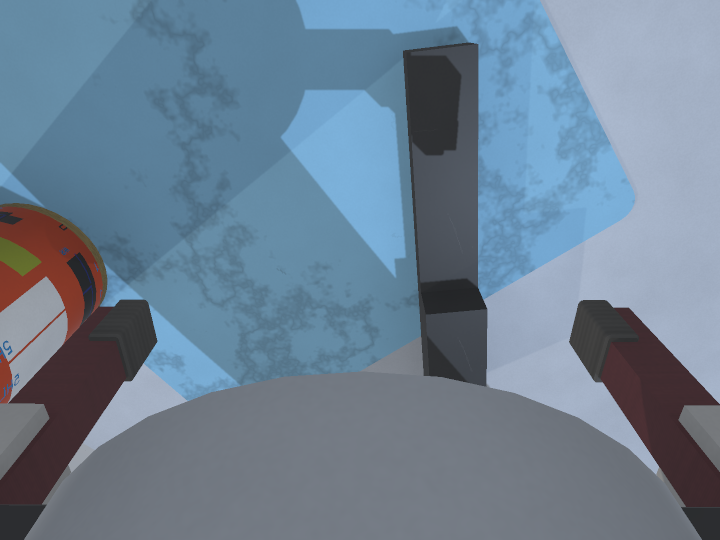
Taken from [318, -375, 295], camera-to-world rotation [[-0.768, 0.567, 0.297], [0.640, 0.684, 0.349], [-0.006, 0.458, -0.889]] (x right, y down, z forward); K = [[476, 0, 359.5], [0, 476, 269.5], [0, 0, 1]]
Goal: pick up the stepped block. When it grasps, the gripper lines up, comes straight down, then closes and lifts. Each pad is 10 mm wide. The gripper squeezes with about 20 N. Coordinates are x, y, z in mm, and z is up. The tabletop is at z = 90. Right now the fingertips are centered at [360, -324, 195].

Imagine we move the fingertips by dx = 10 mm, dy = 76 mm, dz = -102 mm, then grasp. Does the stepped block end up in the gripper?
Yes

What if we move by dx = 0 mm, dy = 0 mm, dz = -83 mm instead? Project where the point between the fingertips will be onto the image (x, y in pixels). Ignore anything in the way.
[362, 208]

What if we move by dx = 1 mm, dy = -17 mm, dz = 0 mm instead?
[315, 276]

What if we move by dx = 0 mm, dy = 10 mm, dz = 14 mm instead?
[389, 381]

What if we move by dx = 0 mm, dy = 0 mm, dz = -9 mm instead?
[362, 302]

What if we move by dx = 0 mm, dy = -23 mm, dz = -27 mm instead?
[310, 216]

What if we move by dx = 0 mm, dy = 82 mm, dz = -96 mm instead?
[470, 321]

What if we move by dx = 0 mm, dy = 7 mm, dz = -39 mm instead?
[376, 268]

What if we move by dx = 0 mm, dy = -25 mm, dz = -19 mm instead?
[303, 221]
